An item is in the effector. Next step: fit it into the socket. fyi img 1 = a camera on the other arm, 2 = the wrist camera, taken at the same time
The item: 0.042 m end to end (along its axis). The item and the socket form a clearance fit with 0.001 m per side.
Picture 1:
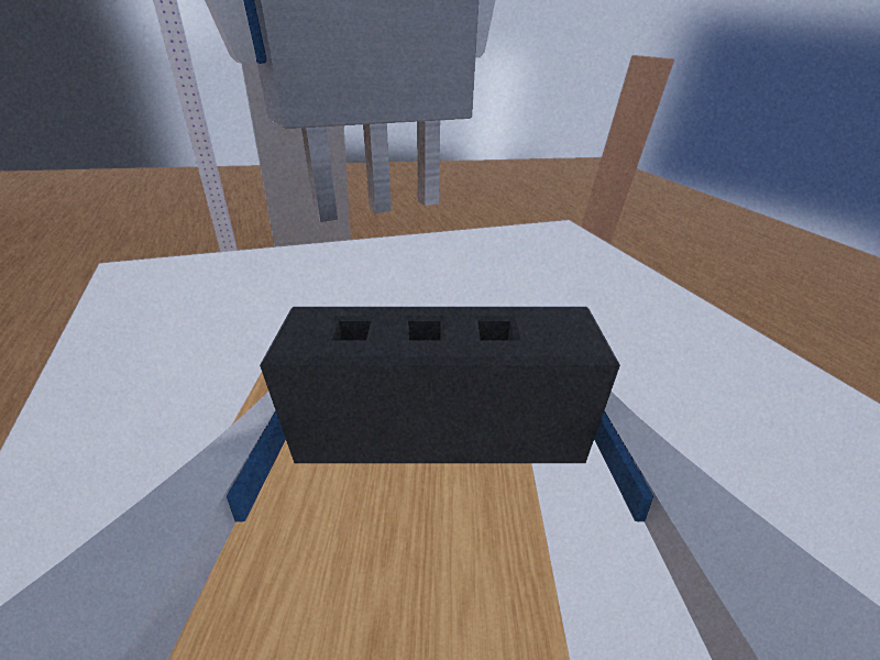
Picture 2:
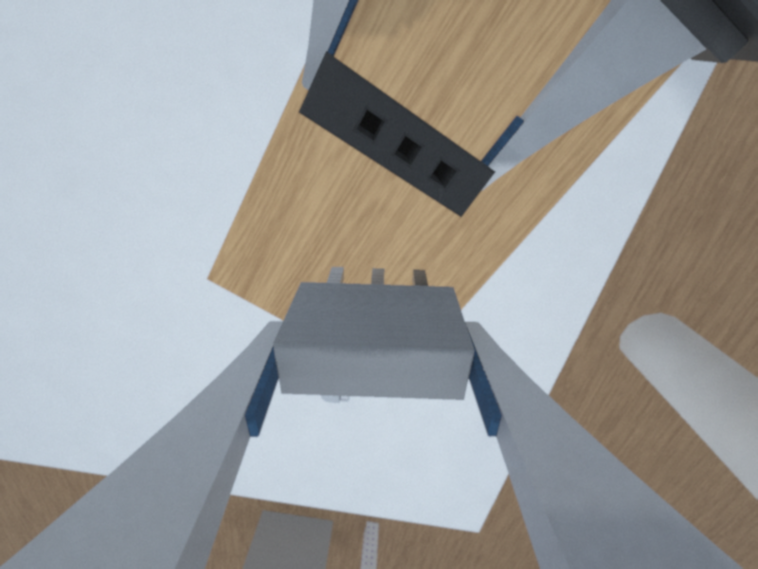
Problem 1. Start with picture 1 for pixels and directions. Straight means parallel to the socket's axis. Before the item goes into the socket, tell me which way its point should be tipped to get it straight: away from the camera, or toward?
Away
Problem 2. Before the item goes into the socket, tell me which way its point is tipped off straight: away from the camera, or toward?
Toward
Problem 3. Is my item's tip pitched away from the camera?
No.
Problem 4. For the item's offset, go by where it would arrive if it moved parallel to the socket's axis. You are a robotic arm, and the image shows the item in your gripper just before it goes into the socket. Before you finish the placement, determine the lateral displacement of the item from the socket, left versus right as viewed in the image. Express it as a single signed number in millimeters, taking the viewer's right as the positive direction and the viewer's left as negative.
-7 mm
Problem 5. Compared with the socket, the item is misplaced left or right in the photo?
Left
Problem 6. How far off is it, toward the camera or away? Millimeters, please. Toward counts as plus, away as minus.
-34 mm
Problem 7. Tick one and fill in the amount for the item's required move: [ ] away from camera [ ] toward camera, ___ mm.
Toward camera, 34 mm
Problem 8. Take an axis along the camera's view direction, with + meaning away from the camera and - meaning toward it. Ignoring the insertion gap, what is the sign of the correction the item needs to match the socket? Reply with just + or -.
-
